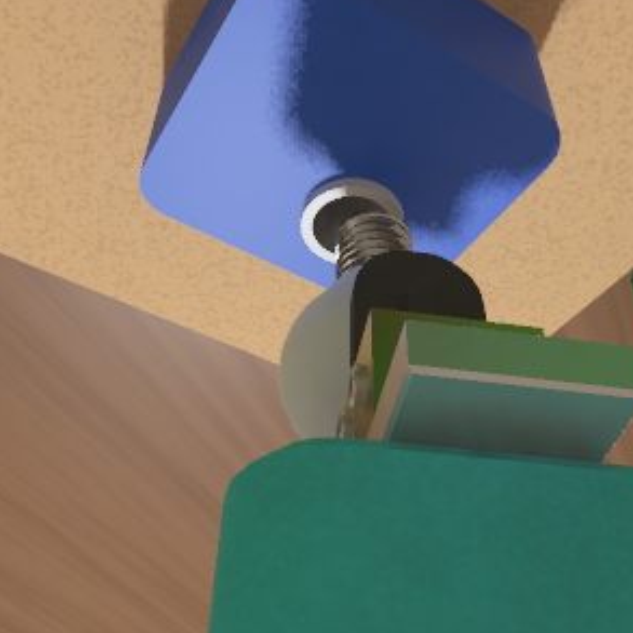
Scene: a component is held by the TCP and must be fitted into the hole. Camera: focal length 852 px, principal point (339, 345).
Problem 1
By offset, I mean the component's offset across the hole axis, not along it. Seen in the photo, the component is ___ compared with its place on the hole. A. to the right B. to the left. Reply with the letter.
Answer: A
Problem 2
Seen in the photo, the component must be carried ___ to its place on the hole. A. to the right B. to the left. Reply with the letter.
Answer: B
